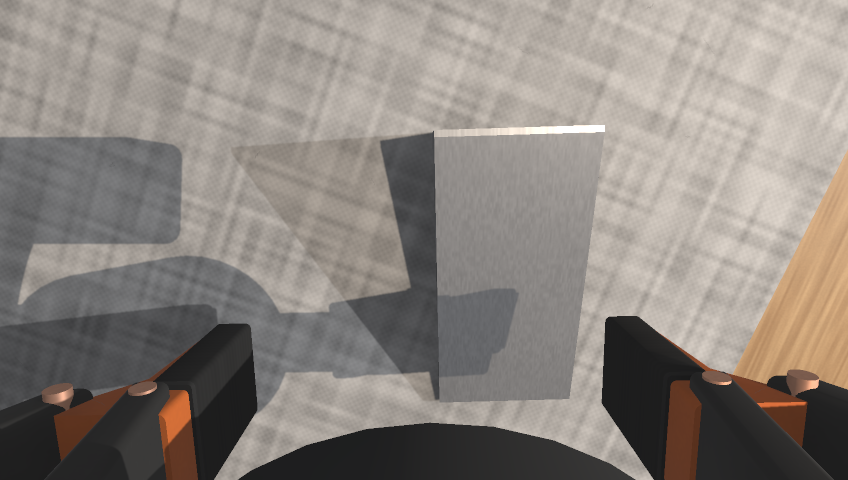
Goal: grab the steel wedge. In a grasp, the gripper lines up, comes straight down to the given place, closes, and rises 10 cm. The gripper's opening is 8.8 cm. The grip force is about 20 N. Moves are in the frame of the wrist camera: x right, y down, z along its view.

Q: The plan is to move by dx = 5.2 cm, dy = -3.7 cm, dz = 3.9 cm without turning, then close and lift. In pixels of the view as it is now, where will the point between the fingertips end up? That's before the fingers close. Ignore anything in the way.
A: [585, 223]

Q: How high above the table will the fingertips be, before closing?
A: 1.5 cm

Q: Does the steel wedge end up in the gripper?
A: No

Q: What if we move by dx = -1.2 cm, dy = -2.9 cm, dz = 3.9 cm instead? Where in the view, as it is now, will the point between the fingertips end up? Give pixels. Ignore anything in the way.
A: [389, 246]
